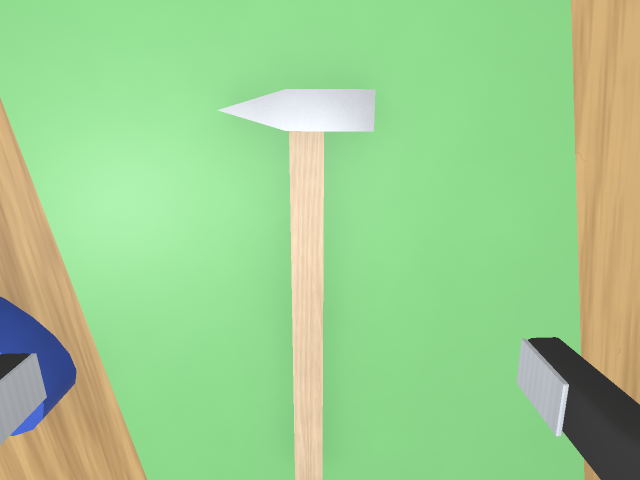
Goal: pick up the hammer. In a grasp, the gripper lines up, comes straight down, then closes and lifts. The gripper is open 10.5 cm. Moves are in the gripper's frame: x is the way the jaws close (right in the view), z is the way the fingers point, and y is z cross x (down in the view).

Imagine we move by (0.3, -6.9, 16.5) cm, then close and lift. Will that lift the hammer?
No.

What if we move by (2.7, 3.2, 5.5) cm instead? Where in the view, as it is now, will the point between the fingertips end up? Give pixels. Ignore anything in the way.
(373, 356)

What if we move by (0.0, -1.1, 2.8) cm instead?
(286, 275)
